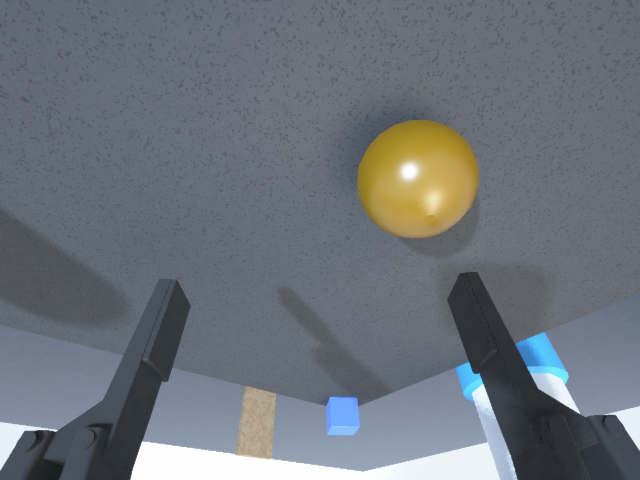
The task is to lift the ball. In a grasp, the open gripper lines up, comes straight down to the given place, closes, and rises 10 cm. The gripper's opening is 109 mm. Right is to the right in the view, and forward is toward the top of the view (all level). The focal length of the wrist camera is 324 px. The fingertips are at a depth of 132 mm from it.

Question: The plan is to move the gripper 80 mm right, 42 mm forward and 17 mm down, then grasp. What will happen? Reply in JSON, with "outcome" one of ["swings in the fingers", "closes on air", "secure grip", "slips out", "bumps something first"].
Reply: {"outcome": "bumps something first"}

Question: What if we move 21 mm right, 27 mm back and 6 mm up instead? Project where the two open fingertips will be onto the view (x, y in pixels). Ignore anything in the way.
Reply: [246, 338] and [486, 332]

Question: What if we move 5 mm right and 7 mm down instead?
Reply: [200, 278] and [457, 272]

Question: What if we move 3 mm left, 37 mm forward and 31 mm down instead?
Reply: [170, 171] and [447, 166]

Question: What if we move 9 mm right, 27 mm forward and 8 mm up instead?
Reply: [182, 264] and [510, 257]
